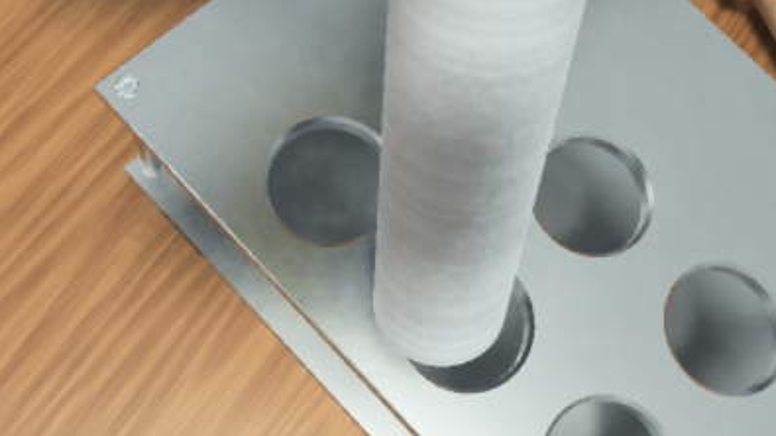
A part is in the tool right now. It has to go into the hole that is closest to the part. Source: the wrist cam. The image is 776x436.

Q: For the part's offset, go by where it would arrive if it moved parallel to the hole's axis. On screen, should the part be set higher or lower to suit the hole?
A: lower

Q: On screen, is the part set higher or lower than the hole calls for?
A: higher

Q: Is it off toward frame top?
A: Yes

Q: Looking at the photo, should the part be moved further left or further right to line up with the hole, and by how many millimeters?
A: Further right, 7.3 mm

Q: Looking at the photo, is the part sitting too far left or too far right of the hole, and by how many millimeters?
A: Too far left, 7.3 mm

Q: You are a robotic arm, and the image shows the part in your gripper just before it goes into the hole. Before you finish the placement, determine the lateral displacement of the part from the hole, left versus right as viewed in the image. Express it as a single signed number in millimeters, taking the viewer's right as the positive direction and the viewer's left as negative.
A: -7.3 mm

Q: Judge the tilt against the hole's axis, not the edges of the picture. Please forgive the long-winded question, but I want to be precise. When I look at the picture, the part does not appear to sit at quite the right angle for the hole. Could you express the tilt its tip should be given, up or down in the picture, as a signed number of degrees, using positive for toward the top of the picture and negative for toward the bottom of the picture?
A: +19°

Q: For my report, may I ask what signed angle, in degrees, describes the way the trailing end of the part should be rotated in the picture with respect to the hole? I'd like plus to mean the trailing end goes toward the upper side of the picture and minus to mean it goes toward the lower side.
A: -19°

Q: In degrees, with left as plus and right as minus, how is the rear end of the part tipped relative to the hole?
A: +5°
